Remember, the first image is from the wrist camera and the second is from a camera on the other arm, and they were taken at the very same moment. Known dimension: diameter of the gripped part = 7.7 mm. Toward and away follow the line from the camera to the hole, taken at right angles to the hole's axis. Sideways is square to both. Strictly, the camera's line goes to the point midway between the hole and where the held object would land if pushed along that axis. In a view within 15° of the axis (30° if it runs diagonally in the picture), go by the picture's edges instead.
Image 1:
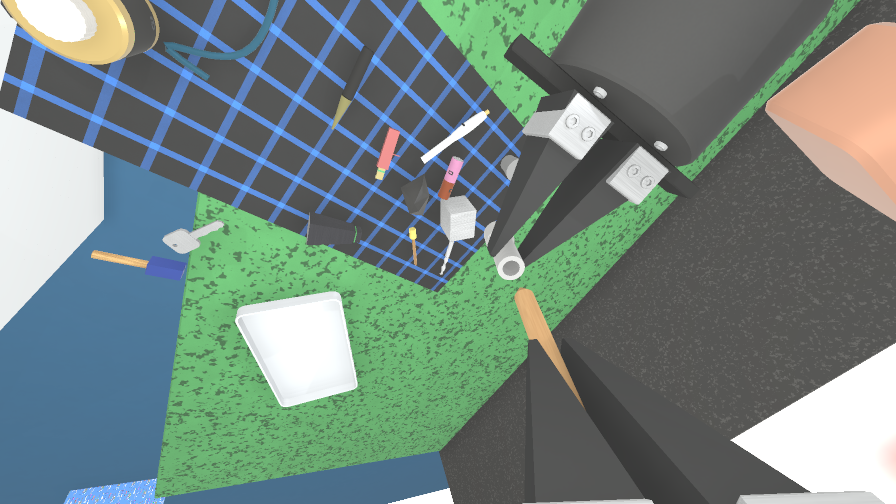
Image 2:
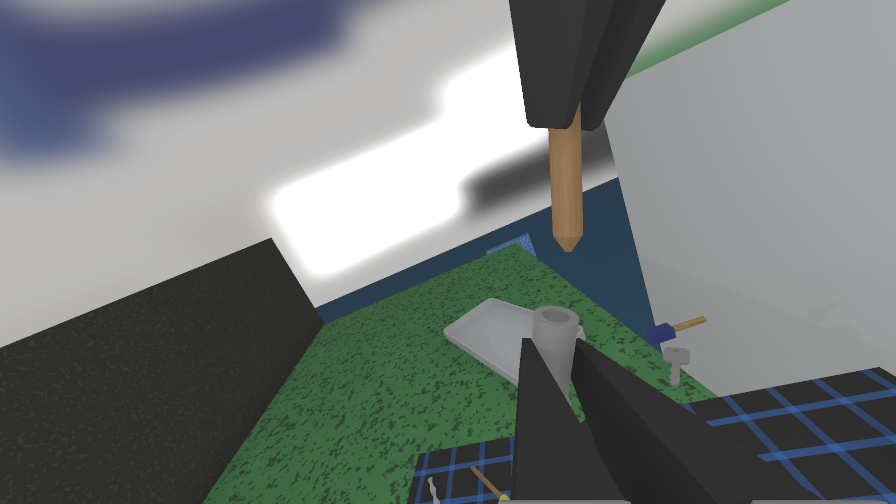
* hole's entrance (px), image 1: (511, 268)
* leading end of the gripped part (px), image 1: (520, 289)
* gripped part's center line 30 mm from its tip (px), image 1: (544, 347)
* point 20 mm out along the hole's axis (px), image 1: (520, 291)
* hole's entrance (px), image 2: (556, 315)
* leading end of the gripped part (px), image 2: (568, 251)
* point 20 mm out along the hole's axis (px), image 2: (564, 251)
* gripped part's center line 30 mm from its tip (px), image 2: (564, 134)
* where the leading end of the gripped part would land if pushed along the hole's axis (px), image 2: (559, 317)
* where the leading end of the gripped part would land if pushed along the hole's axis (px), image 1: (511, 265)

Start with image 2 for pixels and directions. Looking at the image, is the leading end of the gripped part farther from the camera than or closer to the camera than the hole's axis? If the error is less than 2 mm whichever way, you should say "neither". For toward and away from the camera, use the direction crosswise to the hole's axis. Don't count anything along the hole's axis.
neither

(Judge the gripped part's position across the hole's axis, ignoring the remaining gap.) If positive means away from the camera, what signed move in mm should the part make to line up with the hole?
+0.7 mm

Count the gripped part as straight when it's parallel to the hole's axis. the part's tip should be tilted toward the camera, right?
no

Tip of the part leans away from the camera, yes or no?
No

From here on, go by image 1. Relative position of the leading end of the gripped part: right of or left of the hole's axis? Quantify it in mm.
right, 0.5 mm

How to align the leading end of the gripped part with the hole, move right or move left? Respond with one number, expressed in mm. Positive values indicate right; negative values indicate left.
-0.5
